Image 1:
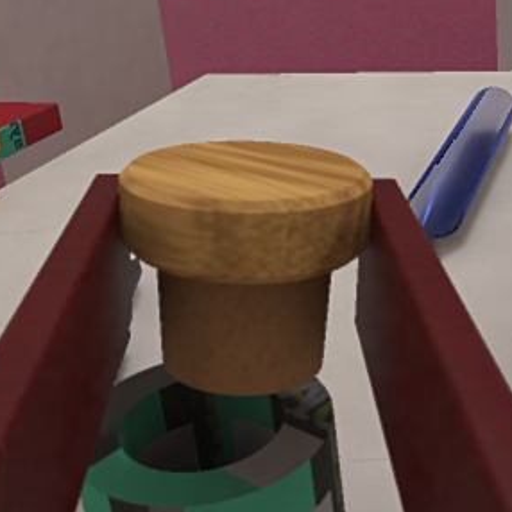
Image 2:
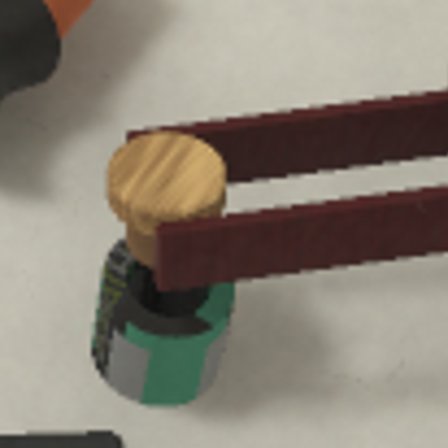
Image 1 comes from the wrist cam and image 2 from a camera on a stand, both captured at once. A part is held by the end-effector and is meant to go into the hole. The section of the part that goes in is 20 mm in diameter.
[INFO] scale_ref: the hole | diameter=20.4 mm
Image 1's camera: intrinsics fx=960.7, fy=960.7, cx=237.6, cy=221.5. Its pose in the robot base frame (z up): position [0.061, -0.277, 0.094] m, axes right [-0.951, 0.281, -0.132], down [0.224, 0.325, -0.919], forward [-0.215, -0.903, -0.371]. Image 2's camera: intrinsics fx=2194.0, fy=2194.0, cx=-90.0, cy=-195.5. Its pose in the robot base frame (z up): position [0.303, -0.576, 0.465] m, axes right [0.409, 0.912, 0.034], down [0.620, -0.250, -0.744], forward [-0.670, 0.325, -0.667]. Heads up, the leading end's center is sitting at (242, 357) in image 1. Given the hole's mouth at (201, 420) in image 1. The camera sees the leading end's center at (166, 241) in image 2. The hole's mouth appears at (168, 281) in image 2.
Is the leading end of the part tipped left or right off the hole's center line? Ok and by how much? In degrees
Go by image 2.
7° right
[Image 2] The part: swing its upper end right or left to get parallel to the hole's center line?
right
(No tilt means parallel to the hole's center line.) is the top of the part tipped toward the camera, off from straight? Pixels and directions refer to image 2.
no
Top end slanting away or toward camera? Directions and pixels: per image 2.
away
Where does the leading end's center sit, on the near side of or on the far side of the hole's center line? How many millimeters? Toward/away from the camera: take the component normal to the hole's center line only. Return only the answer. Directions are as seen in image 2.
5.6 mm to the far side
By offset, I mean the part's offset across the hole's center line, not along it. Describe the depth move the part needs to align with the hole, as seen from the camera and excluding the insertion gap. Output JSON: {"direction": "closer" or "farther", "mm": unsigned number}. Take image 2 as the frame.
{"direction": "closer", "mm": 5.6}
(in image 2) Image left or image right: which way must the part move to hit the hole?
Image right
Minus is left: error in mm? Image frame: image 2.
-2.4 mm
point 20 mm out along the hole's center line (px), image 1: (175, 272)
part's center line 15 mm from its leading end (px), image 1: (244, 237)
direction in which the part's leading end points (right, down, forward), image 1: [-0.01, 0.95, 0.30]
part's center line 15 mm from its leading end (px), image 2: (166, 195)
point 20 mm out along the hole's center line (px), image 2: (178, 230)
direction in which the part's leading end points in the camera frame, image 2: [0.06, 0.83, 0.56]
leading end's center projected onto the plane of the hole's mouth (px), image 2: (162, 260)
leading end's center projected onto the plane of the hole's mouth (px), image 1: (251, 413)
